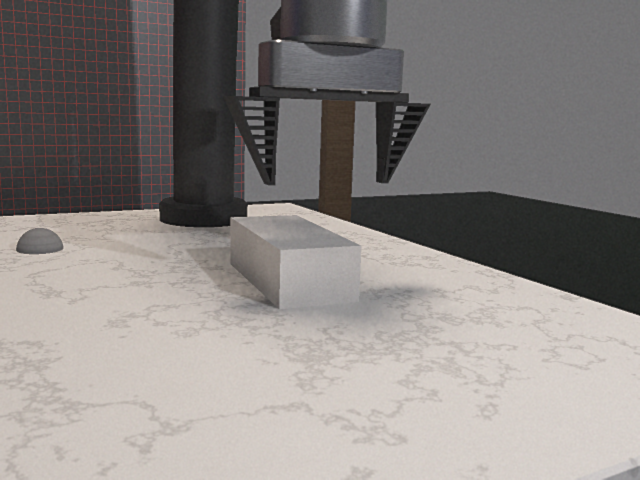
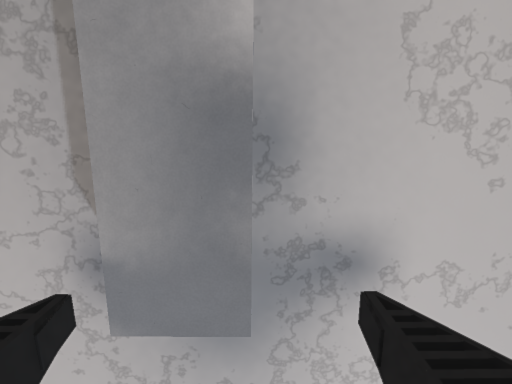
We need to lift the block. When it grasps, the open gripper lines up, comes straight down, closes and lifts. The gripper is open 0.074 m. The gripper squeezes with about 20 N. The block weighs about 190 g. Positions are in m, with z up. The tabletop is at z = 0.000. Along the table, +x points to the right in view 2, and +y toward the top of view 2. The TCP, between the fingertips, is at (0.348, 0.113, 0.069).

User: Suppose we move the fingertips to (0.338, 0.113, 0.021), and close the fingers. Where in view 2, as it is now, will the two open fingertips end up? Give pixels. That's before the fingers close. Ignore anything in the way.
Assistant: (105, 238) and (300, 237)

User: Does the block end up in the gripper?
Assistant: Yes

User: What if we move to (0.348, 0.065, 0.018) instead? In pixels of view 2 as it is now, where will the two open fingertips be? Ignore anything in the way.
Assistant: (143, 338) and (318, 336)

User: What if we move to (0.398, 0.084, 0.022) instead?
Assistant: (263, 305) and (448, 304)
